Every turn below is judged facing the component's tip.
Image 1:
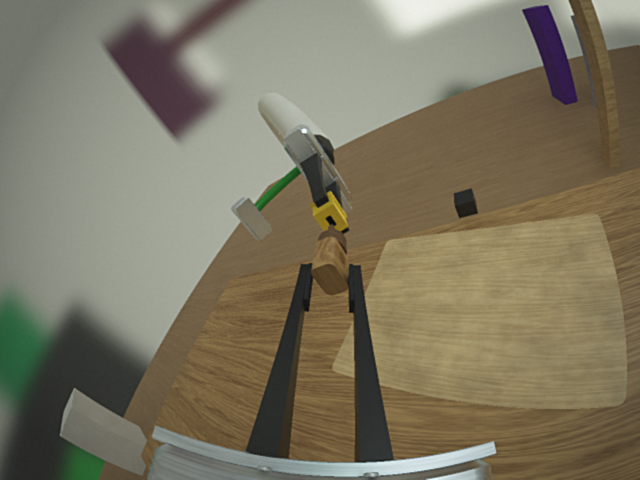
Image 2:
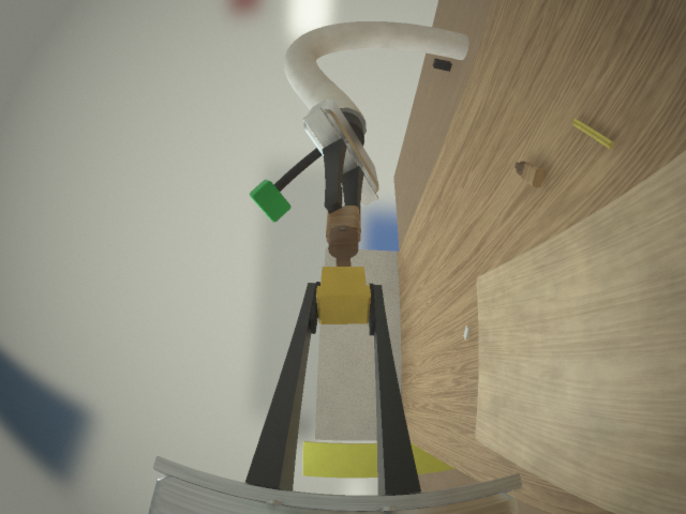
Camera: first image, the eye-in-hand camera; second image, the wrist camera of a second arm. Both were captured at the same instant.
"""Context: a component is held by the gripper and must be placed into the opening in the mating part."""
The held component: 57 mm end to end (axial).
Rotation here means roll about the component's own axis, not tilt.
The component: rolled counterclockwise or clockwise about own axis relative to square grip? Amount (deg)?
Clockwise, 27°
